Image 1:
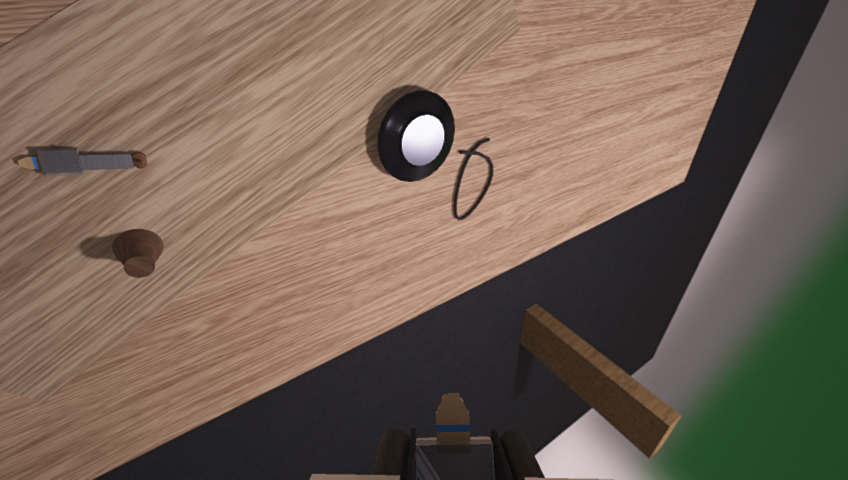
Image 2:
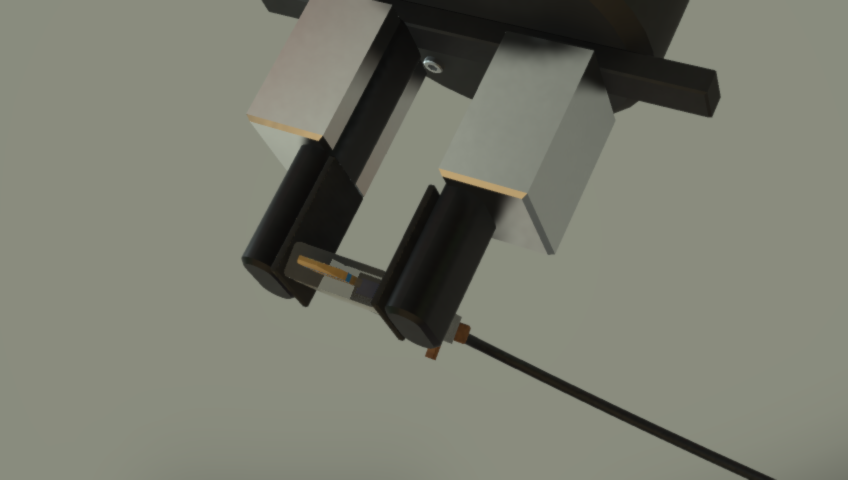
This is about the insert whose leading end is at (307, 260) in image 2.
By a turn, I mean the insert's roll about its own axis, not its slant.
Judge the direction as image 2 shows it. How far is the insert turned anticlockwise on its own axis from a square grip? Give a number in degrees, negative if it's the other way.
-1
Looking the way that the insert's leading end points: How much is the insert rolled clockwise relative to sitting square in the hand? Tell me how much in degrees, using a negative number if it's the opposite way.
-1
